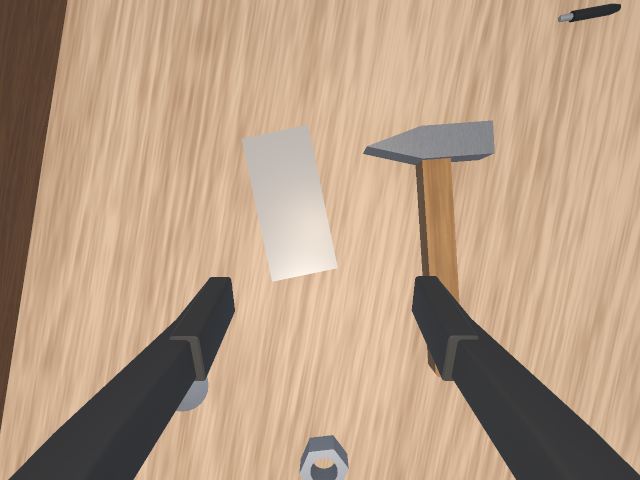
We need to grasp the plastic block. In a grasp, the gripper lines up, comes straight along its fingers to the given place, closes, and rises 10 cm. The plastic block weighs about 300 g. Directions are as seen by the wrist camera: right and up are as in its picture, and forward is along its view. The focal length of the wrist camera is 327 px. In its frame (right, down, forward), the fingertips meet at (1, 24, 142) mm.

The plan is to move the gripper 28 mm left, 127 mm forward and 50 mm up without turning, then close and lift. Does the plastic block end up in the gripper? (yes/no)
yes

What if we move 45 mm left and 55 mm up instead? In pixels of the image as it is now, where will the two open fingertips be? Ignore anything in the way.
(129, 168) and (308, 167)

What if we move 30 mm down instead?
(233, 363) and (413, 363)

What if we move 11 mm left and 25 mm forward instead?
(224, 286) and (377, 286)

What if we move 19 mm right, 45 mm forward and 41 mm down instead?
(286, 353) and (423, 352)
